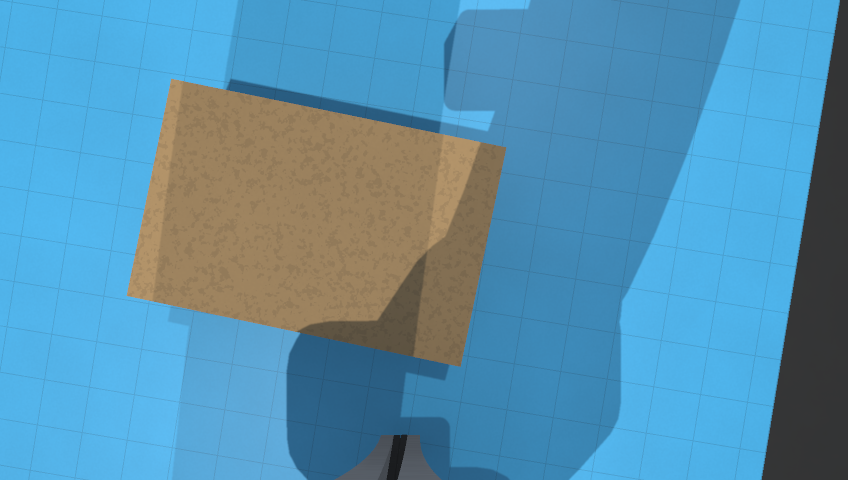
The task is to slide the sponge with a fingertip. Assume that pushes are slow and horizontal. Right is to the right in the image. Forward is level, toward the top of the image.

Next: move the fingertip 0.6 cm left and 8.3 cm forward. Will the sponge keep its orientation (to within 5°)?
No.

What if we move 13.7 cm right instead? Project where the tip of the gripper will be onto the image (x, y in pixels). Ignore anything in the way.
(842, 463)
